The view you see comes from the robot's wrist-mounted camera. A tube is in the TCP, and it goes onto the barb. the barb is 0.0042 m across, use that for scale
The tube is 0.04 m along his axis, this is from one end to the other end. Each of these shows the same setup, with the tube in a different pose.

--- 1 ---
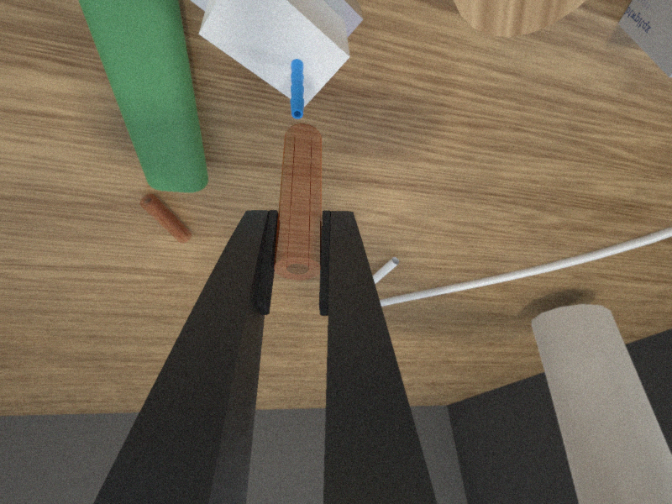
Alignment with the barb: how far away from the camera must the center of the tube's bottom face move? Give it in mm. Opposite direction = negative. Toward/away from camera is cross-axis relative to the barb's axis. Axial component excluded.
1.3

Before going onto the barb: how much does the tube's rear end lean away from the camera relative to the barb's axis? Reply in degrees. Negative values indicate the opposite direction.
0

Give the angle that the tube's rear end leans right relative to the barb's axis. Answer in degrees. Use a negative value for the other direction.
-2

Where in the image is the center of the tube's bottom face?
(303, 138)

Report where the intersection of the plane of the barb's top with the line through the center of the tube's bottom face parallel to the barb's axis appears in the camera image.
(302, 110)

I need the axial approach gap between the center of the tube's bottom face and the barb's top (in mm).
11.7

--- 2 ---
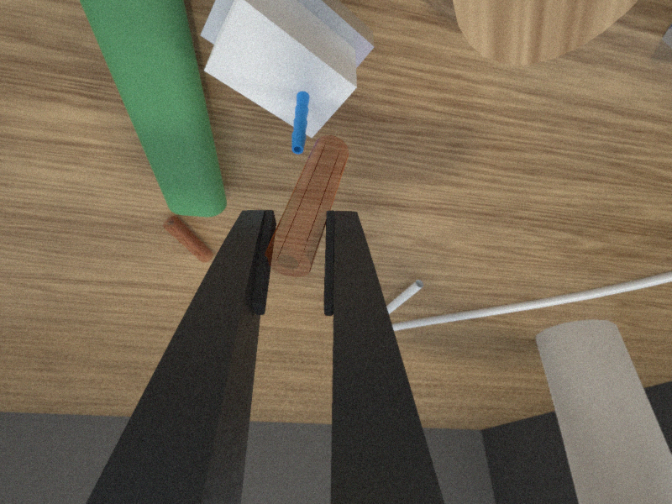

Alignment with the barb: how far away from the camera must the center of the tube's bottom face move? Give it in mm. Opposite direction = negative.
1.6

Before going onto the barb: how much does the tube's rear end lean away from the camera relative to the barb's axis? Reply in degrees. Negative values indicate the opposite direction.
-5

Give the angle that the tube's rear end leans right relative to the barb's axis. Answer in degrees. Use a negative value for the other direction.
-12

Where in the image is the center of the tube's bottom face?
(331, 150)

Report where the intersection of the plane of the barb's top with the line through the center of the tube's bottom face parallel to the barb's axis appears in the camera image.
(331, 147)

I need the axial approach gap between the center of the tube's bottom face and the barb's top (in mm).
1.2

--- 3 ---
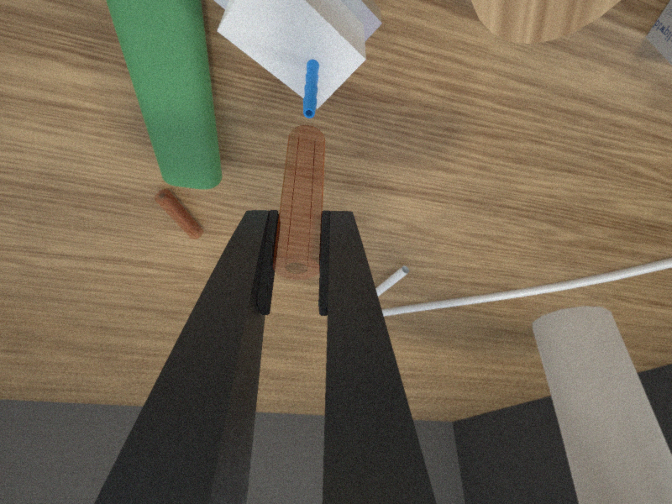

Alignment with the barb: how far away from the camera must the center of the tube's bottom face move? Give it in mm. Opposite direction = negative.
0.0

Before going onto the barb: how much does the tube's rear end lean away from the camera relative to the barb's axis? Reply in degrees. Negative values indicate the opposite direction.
0

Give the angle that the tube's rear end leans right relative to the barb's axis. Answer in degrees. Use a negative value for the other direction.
0

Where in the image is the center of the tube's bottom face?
(306, 139)

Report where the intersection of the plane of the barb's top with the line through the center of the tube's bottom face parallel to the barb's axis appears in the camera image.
(309, 113)

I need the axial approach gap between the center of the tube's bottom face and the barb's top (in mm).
11.4

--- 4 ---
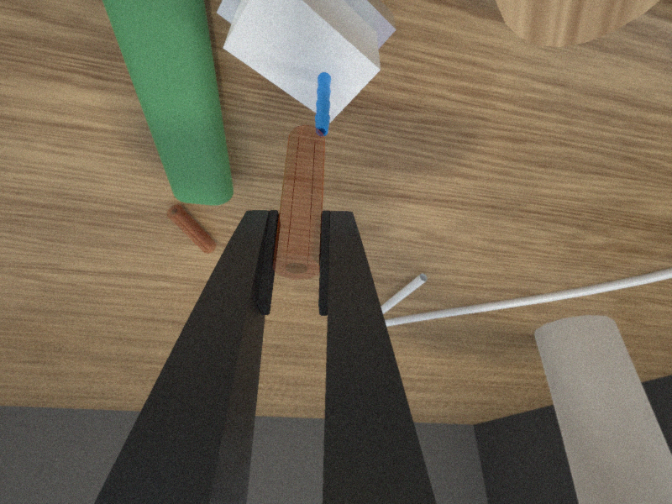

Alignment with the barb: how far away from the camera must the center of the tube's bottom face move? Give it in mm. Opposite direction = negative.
-1.6

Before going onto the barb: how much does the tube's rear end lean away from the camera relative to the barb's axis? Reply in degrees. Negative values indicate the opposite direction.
0

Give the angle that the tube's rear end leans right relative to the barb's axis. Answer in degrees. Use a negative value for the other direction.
0

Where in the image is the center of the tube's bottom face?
(306, 139)

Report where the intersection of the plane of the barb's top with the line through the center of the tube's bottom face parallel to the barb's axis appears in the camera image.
(307, 135)

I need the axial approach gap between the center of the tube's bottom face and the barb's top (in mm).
1.9

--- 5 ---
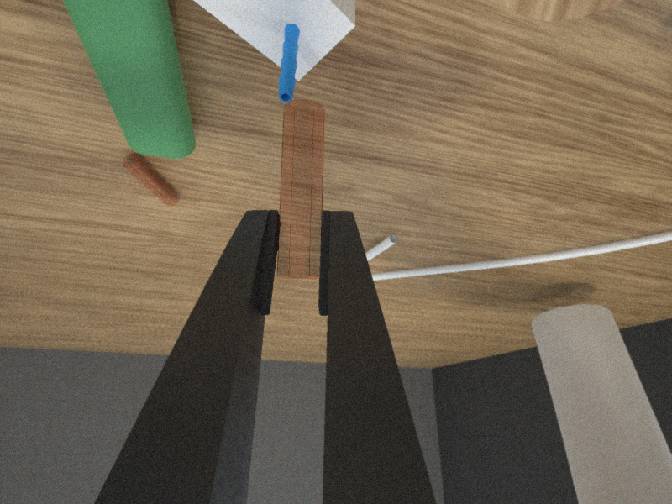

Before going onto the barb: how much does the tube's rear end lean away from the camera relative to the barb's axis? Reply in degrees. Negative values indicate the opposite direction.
16

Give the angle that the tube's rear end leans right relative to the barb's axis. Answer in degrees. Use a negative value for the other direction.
2

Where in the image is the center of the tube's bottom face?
(304, 109)

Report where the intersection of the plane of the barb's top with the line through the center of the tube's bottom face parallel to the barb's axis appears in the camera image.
(305, 98)

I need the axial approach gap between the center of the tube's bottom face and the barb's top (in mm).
3.9
